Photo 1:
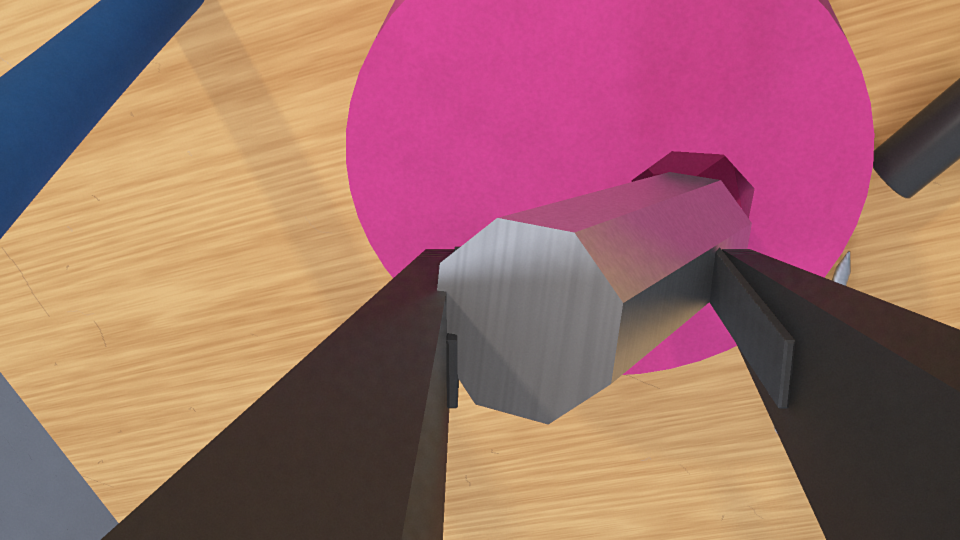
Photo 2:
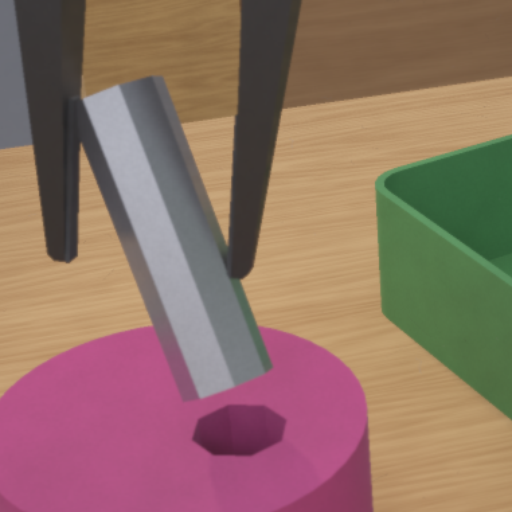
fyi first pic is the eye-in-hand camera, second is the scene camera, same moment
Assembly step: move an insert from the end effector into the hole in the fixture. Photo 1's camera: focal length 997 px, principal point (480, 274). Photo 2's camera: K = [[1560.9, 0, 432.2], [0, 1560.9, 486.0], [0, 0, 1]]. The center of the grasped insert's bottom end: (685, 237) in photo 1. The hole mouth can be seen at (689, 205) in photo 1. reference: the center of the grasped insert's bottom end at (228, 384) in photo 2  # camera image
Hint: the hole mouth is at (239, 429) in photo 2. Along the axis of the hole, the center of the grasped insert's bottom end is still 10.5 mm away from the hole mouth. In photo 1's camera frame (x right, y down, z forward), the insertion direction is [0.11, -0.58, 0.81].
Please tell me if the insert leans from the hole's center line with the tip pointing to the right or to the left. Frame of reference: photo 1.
Right
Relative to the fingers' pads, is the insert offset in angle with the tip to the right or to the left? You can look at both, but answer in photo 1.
Right
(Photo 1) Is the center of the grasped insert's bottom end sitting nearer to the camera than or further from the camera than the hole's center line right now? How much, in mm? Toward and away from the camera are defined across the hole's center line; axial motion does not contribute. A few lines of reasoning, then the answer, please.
Photo 1: tip at (685, 237), hole at (689, 205)
Photo 2: tip at (228, 384), hole at (239, 429)
Let g be the gap along the axis, d the offset away from photo 1's camera, and s the offset to the right in photo 1
s ≈ -1.1 mm
In photo 1 it looks 4.5 mm out along the axis: 0.52 g + 0.85 d + 0.01 s = 4.5
In photo 2 it looks 9.4 mm out along the axis: 0.83 g - 0.56 d = 9.4
Solving: g = 10.6 mm, d = -1.1 mm
So: 1.1 mm nearer
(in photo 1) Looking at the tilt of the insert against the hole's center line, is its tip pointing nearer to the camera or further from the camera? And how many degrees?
27° further
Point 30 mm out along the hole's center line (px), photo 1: (702, 324)
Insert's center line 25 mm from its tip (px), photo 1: (636, 262)
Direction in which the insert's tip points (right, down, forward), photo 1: [0.43, -0.16, 0.89]
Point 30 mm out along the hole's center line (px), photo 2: (224, 303)
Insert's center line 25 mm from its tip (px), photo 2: (183, 268)
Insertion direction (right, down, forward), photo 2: [0.02, 0.80, 0.59]
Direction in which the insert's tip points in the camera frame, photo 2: [0.34, 0.92, 0.19]
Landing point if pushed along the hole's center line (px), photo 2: (233, 427)
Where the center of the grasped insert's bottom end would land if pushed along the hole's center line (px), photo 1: (681, 200)
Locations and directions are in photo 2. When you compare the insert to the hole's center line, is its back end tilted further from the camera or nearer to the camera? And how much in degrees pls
27° further
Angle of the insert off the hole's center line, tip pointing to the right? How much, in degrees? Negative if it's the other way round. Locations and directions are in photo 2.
14
